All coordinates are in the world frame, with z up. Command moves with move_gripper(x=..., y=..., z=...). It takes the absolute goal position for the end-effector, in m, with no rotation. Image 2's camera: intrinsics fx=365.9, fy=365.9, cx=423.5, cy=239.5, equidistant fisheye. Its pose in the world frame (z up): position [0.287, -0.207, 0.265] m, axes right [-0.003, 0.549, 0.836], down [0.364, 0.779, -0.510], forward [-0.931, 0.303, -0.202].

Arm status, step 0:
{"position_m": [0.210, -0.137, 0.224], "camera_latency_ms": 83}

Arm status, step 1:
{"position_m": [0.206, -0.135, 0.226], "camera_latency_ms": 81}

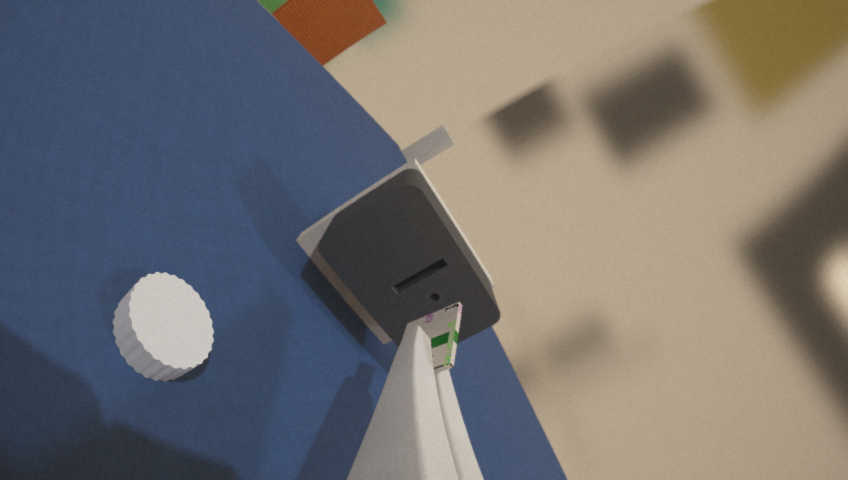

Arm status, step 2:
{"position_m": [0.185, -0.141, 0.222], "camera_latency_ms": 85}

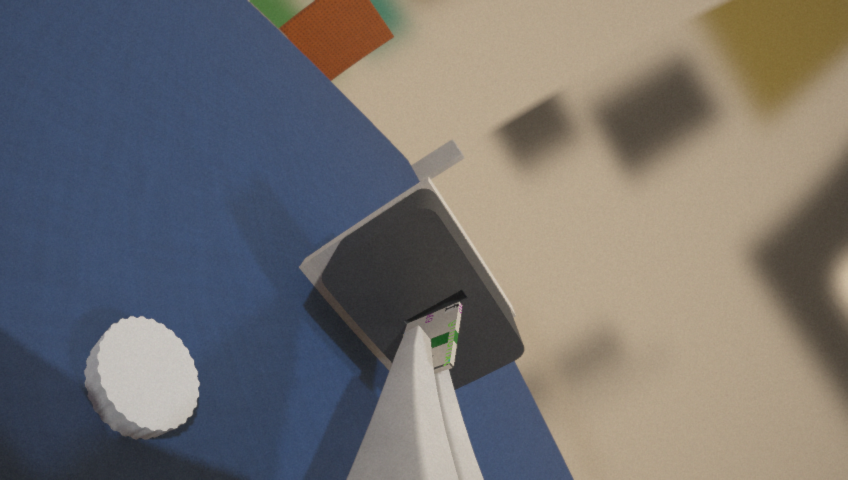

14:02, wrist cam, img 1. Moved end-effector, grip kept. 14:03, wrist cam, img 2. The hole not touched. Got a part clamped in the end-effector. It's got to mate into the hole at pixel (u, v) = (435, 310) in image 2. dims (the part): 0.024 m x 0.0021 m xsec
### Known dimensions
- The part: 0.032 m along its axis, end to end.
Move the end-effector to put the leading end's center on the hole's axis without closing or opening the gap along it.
move_gripper(x=0.185, y=-0.141, z=0.223)
